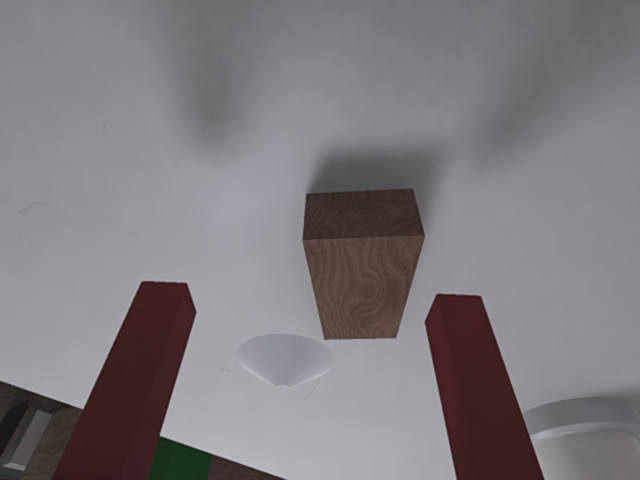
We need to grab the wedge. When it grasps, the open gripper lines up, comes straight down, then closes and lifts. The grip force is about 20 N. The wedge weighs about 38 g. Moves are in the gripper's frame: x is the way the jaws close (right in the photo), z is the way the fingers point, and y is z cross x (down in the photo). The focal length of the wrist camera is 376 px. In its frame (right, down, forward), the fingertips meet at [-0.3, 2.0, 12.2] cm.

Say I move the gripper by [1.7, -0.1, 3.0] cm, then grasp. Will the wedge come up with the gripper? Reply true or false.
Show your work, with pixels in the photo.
Open fingertips: [259, 232] and [461, 241]
Their height above the table: 1.4 cm
Way in: clear.
The fingers overlap it by 1.1 cm from their tips.
Width at the pads: 4.3 cm
Once gripped, the pads press on it about 5° from head-on.
Weight: about 38 g
Center of mass: [360, 272], 2.8 cm horizontally from the middle of where it's gripped
The pads can hold that.
Answer: true
